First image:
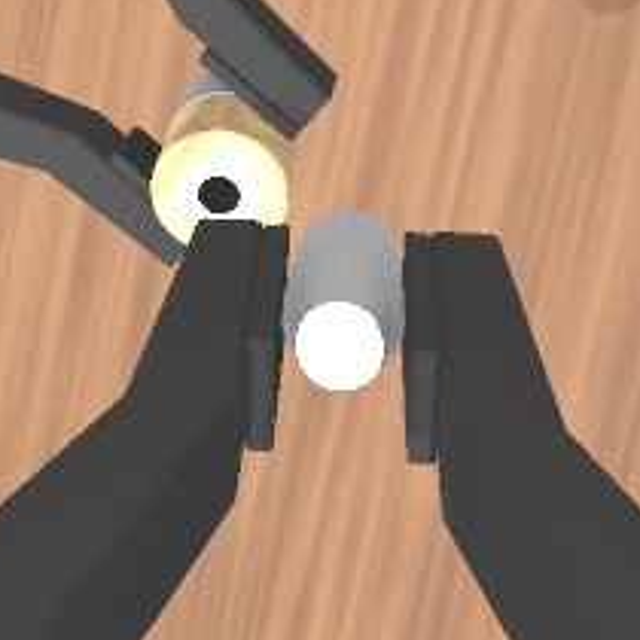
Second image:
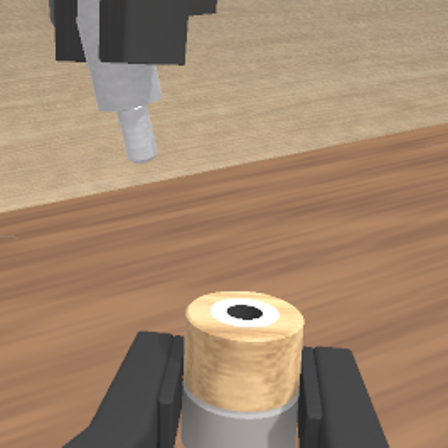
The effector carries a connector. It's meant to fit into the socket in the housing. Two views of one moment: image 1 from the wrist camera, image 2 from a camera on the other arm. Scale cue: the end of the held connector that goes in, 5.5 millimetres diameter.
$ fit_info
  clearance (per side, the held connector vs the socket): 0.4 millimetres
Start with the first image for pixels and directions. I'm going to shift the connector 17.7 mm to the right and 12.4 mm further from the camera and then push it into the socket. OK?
No. That move goes the wrong way. Tilt the connector's back end 3 degrees to the right and 16 degrees further from the camera, pivoting on its tip. Shift the connector 17.7 mm to the left and 12.4 mm further from the camera. Then slide it straight in.

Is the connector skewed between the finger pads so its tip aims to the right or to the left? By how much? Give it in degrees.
right, 1 degree
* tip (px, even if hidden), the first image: (351, 235)
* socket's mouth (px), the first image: (218, 195)
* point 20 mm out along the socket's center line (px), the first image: (197, 279)
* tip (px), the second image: (143, 159)
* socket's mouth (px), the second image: (244, 312)
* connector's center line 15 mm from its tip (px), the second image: (125, 80)
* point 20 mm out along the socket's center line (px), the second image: (250, 197)
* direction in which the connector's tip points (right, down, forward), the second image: [0.19, 0.93, 0.30]
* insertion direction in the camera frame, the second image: [-0.04, 0.99, 0.13]
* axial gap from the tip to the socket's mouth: 24.0 mm
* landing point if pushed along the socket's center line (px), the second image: (139, 285)
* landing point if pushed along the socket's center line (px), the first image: (353, 137)
